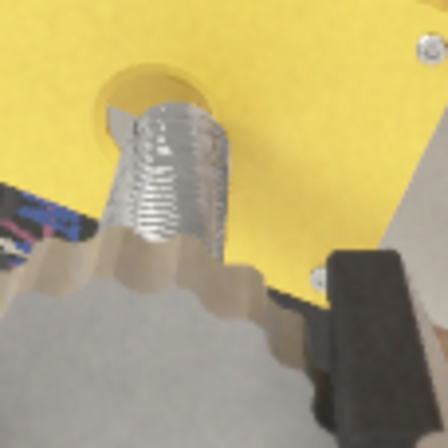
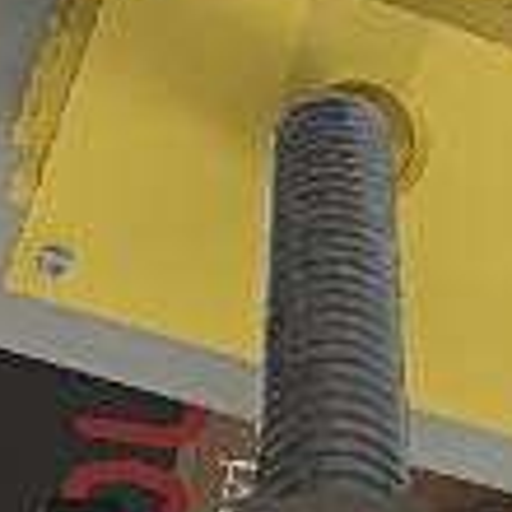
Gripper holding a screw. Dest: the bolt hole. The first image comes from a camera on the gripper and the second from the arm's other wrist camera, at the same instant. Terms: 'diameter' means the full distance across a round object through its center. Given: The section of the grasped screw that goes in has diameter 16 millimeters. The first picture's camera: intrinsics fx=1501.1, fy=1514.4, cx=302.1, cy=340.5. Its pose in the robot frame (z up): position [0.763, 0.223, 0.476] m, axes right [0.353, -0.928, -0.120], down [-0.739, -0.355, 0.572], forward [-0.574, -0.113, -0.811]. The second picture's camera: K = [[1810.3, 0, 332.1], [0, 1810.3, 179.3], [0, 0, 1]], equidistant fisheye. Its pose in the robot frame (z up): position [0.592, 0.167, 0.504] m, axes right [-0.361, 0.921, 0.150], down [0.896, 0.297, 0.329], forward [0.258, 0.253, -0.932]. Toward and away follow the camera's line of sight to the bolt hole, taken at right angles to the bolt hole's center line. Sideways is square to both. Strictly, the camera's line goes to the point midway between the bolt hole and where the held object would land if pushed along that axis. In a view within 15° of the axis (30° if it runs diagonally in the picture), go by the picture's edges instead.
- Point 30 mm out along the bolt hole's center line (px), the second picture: (394, 223)
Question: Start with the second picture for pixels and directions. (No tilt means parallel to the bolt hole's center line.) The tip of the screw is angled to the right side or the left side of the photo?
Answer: It is angled to the right side.
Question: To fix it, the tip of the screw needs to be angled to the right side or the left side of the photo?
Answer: It needs to be angled to the left side.
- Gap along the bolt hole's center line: 3.8 mm
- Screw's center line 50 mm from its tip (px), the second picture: (332, 375)
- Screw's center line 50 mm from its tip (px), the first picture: (156, 270)
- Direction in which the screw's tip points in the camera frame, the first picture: [-0.03, -0.39, 0.92]
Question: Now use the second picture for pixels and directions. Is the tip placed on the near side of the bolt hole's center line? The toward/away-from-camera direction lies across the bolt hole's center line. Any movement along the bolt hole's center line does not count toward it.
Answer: Yes
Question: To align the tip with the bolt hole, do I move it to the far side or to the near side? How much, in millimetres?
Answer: Far side, 3.1 mm
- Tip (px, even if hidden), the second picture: (332, 141)
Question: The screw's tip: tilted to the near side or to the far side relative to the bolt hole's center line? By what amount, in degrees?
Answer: Near side, 7 degrees
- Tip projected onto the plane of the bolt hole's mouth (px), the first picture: (182, 139)
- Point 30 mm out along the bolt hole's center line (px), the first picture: (115, 230)
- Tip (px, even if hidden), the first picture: (177, 151)
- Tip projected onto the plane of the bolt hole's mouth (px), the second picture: (328, 132)
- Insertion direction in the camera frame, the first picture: [0.12, -0.57, 0.81]
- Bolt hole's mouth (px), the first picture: (159, 127)
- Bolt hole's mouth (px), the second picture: (353, 144)
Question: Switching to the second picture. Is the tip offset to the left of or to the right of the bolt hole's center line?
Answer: Left
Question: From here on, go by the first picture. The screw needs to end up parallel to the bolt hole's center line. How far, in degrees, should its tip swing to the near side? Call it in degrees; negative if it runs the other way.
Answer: 14
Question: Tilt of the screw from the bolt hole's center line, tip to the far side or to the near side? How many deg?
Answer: Far side, 14 degrees
